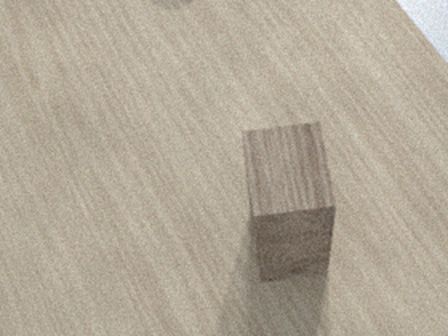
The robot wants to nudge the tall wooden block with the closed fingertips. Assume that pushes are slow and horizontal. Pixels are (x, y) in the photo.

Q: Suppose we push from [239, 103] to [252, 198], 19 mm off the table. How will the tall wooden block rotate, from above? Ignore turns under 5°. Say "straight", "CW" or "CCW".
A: CCW
